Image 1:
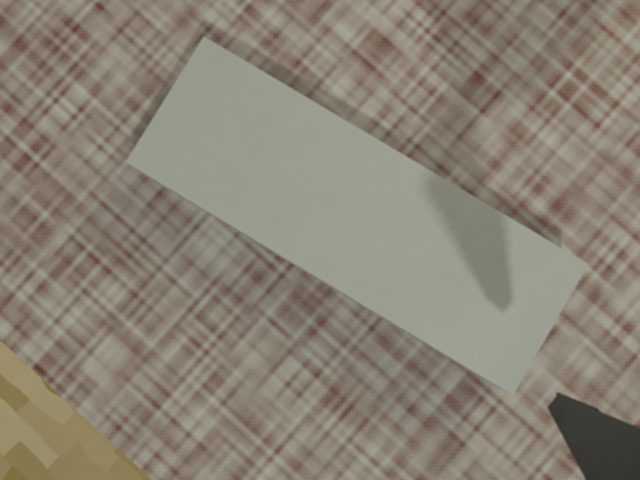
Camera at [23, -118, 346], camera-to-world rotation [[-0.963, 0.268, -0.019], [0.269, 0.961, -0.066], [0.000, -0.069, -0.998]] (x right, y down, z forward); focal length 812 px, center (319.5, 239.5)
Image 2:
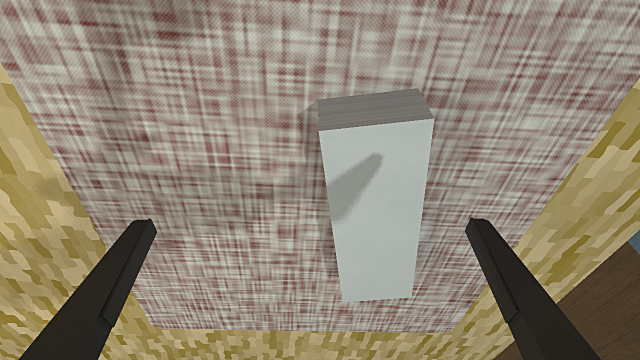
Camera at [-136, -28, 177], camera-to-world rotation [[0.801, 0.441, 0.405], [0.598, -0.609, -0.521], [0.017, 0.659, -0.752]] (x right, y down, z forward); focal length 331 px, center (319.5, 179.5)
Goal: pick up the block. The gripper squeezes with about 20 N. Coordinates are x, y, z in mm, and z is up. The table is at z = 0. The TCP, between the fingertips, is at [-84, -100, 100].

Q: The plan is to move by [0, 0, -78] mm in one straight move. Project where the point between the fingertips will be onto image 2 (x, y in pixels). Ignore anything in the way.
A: [312, 112]

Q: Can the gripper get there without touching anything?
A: No
